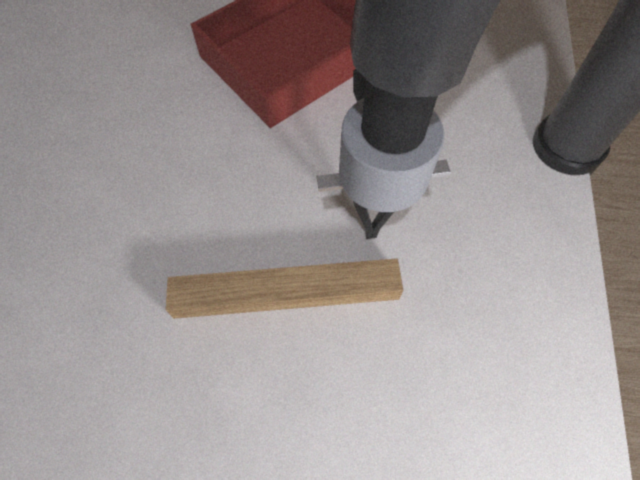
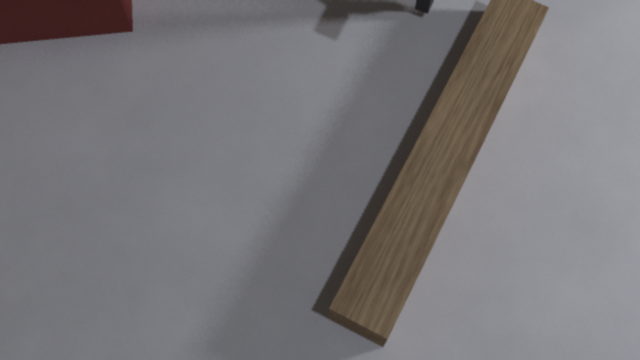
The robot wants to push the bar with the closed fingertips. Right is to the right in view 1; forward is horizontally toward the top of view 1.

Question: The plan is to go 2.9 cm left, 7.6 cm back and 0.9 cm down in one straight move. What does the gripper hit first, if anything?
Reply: The bar
